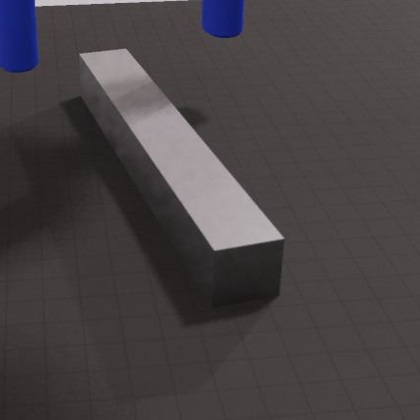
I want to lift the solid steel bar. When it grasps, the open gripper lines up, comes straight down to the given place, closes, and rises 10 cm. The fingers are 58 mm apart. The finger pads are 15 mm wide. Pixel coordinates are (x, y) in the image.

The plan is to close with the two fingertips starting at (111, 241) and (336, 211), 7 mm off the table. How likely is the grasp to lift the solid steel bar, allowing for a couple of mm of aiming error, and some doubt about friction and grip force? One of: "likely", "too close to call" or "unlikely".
likely
